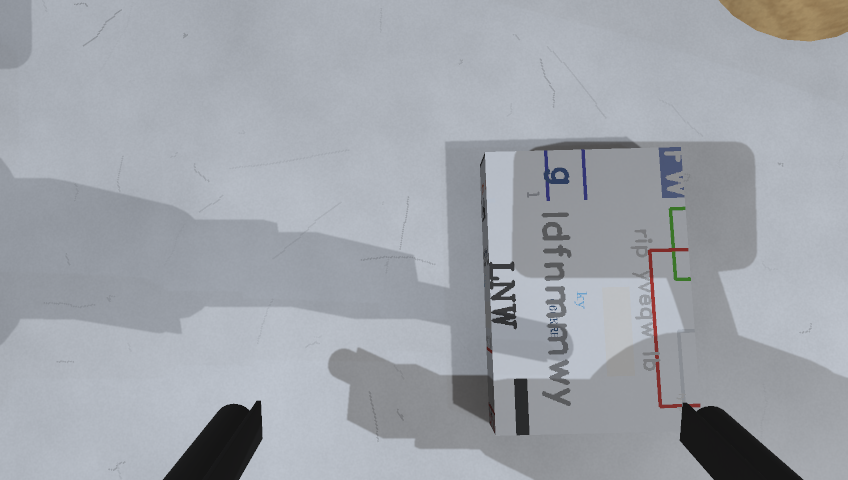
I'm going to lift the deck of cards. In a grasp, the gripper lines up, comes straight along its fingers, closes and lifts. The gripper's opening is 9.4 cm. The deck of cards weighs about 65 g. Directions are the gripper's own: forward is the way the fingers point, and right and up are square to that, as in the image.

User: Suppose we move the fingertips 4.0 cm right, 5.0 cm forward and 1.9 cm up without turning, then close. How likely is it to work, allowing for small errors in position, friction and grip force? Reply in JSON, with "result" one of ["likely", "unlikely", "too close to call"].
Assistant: {"result": "likely"}

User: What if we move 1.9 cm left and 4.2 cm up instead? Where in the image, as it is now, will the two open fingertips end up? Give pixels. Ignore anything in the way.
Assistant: [165, 235] and [606, 236]

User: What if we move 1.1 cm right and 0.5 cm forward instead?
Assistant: [314, 409] and [716, 411]

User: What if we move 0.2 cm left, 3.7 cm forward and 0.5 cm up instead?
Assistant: [292, 343] and [618, 344]
